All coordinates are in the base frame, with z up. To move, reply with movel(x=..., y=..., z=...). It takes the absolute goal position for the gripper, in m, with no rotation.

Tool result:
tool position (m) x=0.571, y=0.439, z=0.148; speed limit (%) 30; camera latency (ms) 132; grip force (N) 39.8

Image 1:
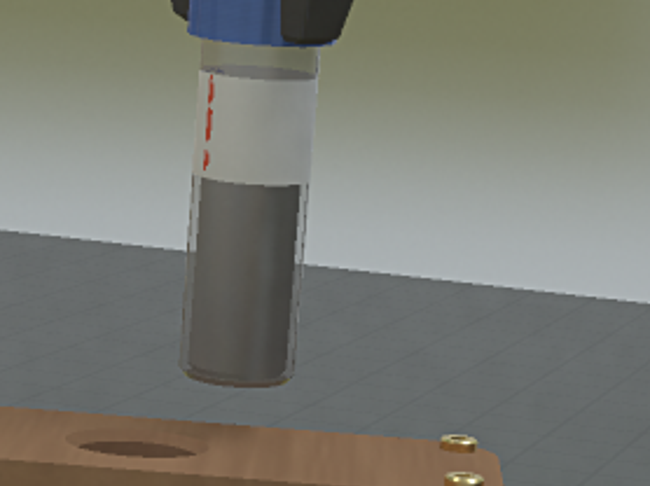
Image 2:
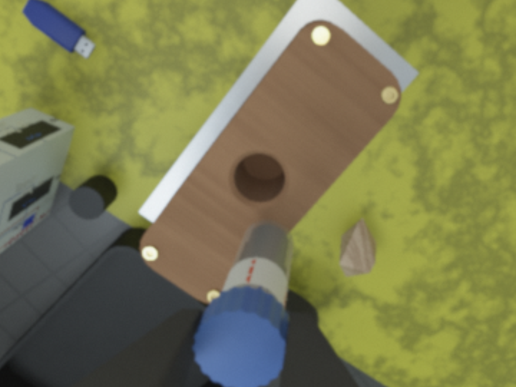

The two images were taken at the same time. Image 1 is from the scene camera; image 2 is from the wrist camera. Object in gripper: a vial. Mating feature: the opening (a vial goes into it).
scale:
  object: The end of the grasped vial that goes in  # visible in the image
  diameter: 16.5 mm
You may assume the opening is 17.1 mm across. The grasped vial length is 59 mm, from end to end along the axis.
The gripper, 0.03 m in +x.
movel(x=0.601, y=0.439, z=0.148)
